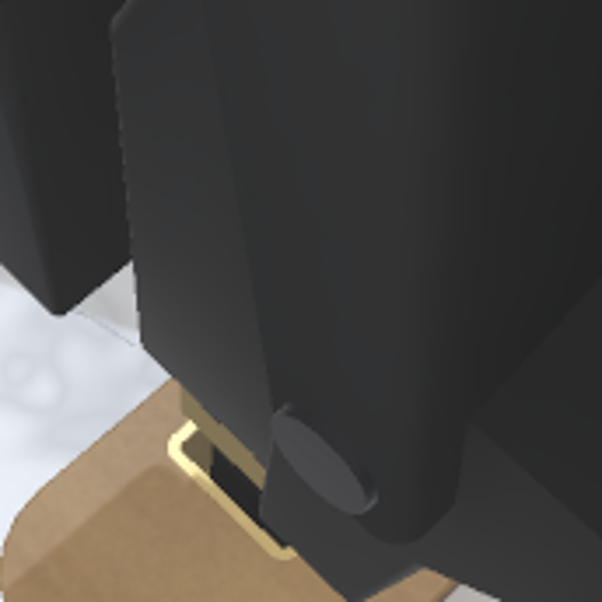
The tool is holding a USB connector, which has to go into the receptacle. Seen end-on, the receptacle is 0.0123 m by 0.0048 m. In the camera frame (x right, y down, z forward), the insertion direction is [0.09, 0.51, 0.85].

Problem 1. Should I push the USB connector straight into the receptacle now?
Yes. It's lined up and straight, so slide it straight in.
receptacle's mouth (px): (251, 479)
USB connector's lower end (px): (256, 445)
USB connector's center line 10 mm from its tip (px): (263, 390)
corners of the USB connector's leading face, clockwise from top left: (179, 411), (221, 374), (335, 479), (292, 520)
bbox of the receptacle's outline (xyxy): [177, 409, 326, 551]
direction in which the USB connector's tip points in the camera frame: [0.09, 0.51, 0.85]
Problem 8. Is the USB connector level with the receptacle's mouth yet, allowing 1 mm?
no
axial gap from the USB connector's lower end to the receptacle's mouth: 7.5 mm
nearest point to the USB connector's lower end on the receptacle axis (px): (255, 444)
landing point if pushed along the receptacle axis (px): (251, 479)
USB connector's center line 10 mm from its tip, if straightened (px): (263, 390)
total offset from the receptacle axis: 0.1 mm
